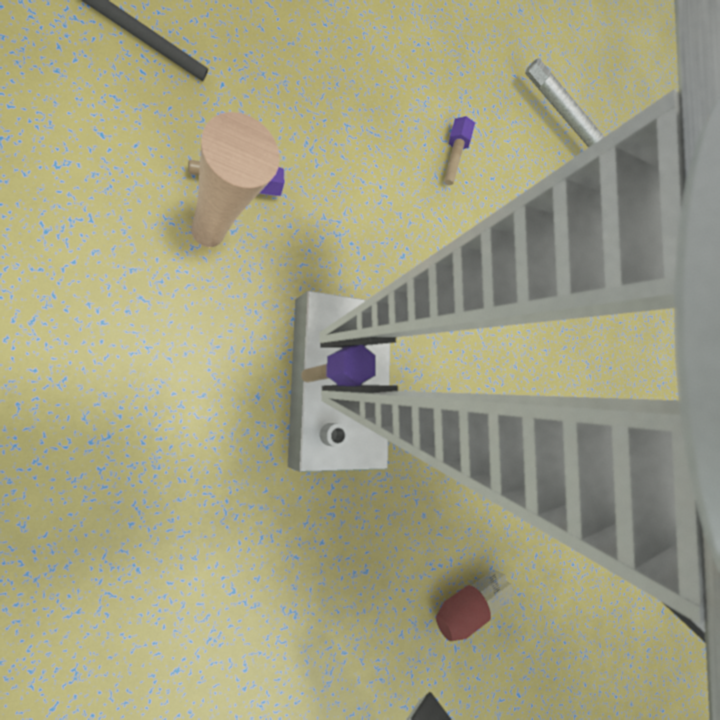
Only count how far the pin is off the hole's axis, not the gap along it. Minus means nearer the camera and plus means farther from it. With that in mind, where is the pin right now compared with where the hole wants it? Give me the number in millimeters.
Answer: -12.1 mm

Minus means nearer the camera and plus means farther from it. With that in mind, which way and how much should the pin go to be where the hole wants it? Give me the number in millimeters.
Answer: +12.1 mm

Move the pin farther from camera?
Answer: Yes

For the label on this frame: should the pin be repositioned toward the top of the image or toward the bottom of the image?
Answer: Bottom

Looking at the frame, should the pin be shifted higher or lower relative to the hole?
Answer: Lower

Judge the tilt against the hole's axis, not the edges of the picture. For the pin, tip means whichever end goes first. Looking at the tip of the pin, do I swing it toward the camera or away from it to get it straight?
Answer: Away

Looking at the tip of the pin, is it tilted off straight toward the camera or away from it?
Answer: Toward

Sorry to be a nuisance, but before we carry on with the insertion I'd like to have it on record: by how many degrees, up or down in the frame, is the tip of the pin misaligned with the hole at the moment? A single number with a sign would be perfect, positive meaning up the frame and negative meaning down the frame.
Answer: -3°
